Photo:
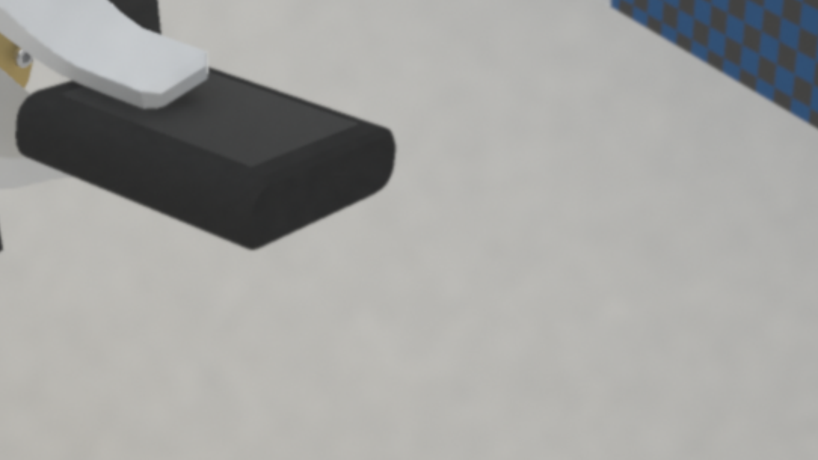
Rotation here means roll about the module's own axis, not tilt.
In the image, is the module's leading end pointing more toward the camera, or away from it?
Toward
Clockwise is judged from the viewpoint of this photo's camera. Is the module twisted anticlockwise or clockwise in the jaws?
Clockwise
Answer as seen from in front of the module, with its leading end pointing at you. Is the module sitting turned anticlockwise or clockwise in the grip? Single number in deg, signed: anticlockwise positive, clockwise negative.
-13
